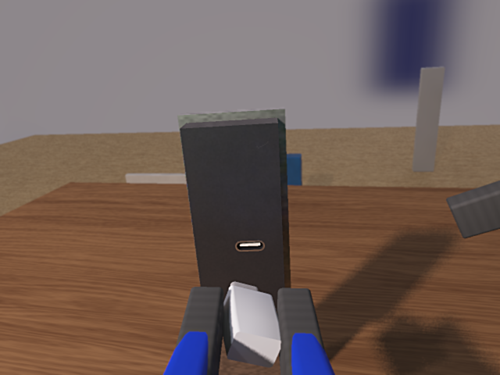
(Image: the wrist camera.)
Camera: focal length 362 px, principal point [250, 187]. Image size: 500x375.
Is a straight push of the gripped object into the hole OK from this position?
No. Tilt the gripped object's rear end 8° left and 3° away from the camera, pivoting on its leading end. Turn it 23° counterclockwise, as seen from its rear end. Move the gripped object 0.06 cm right and 0.46 cm toward the camera. Then guide it straight in.
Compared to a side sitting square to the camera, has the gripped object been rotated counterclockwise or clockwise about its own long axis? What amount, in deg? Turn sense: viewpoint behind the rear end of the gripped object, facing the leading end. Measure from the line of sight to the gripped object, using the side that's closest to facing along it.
Clockwise, 28°
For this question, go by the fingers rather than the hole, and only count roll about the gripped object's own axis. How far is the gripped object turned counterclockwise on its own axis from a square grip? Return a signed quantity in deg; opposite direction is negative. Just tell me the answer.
-19
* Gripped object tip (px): [244, 287]
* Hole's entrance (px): [249, 246]
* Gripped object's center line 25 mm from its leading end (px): [254, 350]
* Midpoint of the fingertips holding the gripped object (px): [250, 307]
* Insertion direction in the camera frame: [0.04, -0.34, 0.94]
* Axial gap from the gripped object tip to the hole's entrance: 1.61 cm
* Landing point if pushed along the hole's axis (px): [247, 258]
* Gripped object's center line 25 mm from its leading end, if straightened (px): [237, 354]
